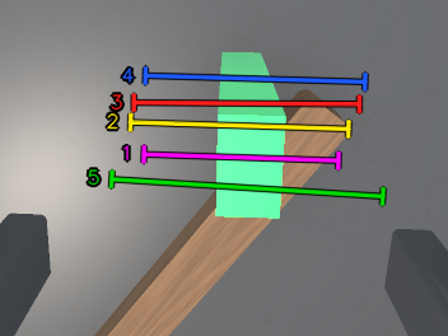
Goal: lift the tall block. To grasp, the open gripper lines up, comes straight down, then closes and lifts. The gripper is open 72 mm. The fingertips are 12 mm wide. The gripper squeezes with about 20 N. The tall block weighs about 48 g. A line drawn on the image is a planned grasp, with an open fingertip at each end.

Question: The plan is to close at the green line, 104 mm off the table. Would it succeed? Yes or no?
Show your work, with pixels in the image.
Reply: Open fingertips: (111, 179) and (382, 196)
Way in: clear.
Between the pads: nothing. They close 4 mm short of it.
Answer: No
